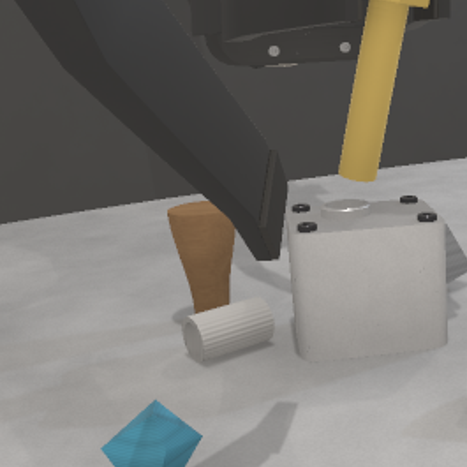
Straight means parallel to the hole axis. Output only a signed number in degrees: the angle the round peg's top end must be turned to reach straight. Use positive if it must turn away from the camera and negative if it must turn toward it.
7
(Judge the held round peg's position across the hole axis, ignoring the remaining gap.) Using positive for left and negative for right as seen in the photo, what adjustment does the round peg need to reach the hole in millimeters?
+4.6 mm
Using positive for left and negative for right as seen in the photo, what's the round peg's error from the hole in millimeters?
-4.6 mm
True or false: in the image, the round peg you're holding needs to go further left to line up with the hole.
True
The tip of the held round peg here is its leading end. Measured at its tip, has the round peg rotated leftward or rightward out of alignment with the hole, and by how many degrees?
Leftward, 12°
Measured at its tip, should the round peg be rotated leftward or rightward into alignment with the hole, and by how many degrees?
Rightward, 12°
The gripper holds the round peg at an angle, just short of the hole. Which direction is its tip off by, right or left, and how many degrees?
Left, 12 degrees
